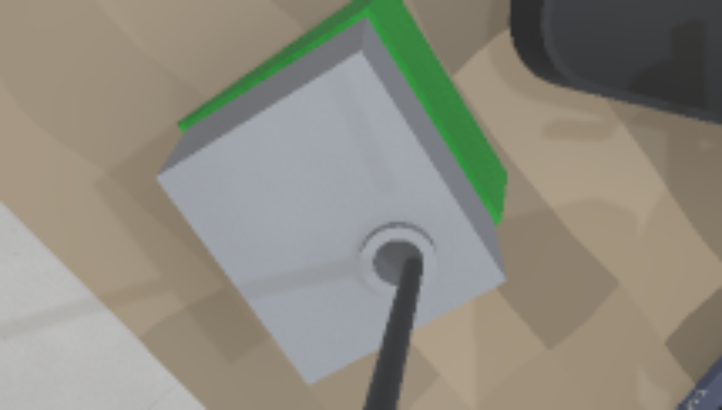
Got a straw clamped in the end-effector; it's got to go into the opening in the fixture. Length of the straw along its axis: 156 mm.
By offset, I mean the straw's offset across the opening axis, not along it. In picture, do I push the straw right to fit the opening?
No
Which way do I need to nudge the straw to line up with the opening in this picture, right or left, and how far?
Left, 3.2 mm
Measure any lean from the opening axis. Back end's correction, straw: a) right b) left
a
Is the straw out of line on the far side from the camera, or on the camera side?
On the camera side, 4.7 mm.
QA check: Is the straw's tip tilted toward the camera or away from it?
The tip is tilted 12° away from the camera.
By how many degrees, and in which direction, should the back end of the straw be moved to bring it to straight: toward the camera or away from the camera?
12°, away from the camera
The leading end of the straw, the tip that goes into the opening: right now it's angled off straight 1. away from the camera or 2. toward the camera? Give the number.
1
